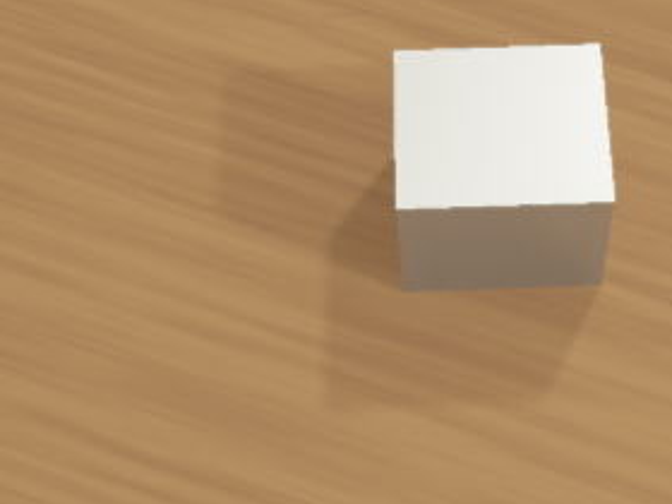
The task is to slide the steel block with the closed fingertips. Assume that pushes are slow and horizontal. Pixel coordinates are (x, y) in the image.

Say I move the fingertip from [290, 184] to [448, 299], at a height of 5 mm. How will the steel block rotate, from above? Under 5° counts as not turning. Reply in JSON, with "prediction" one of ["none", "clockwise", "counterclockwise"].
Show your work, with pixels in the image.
In the image, it goes mostly right.
The center of mass is at [500, 170]. Projected to the push's height, it's at [499, 197].
The push's line passes below the center of mass.
Pushing right, below the center of mass, turns it counterclockwise.
Answer: {"prediction": "counterclockwise"}
